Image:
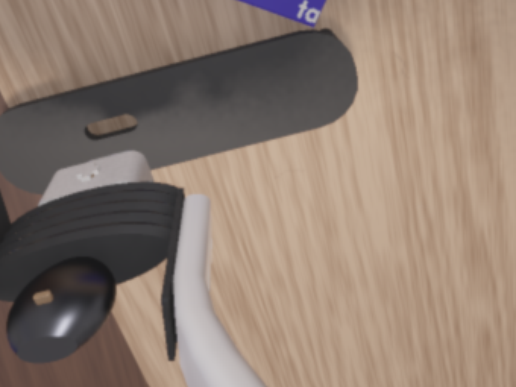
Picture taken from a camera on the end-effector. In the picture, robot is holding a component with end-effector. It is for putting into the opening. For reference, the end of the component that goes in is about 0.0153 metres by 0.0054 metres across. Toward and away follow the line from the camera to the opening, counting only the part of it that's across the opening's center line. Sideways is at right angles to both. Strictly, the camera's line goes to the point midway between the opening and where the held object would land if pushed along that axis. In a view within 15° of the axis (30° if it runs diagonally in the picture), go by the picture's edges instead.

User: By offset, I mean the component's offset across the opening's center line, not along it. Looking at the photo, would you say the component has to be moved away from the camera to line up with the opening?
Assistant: Yes
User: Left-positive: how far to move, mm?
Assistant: 4.1 mm
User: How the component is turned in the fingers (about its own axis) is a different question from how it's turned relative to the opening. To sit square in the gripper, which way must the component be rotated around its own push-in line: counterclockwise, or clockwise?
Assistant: It must be rotated clockwise, by 15 degrees.
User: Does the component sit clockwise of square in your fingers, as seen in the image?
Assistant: No
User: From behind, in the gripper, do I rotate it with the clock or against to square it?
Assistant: with
